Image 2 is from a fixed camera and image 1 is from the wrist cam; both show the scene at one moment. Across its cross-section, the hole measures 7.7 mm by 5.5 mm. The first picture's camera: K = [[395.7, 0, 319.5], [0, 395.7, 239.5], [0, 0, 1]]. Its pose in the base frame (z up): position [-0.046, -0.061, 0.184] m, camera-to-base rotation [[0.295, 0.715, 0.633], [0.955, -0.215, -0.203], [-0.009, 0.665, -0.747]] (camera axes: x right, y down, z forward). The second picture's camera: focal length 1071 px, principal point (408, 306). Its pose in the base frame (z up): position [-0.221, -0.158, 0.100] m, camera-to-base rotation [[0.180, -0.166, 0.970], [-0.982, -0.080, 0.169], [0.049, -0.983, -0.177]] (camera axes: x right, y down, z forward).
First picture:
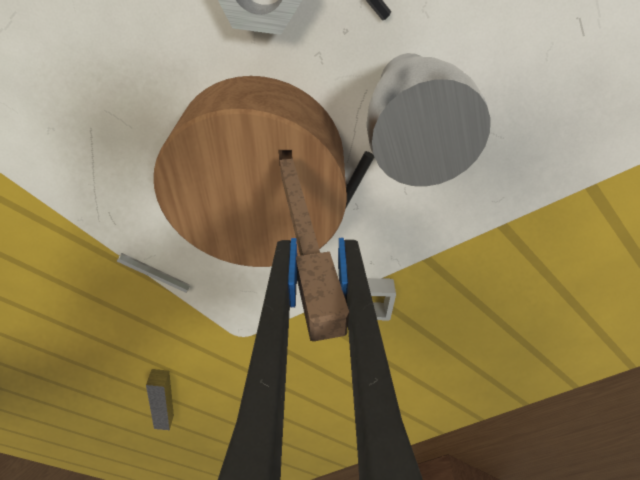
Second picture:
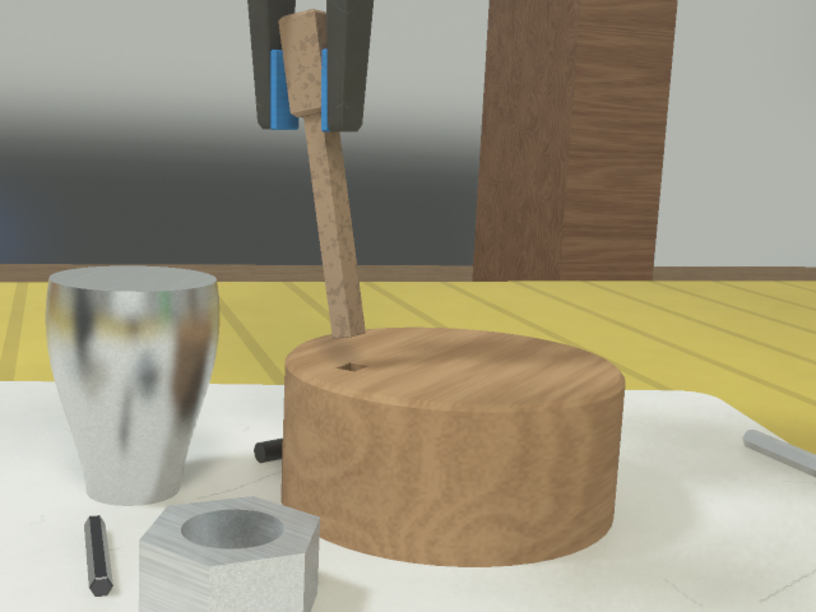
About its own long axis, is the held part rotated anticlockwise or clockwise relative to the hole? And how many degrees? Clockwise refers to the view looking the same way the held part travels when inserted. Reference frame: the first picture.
0 degrees
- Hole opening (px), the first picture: (285, 158)
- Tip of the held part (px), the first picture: (286, 166)
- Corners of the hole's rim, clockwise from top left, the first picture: (278, 150), (291, 150), (292, 166), (279, 166)
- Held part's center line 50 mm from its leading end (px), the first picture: (309, 253)
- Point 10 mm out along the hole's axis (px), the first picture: (283, 171)
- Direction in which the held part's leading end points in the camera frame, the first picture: [-0.20, -0.67, 0.71]
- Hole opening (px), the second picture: (352, 366)
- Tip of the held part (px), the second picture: (349, 336)
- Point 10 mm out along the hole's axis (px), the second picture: (354, 327)
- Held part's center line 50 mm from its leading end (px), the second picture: (322, 132)
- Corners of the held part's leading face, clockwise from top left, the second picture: (332, 338), (347, 335), (365, 333), (350, 337)
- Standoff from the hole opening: 7.6 mm
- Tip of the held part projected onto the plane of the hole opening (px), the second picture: (348, 366)
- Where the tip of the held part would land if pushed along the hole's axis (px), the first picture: (288, 157)
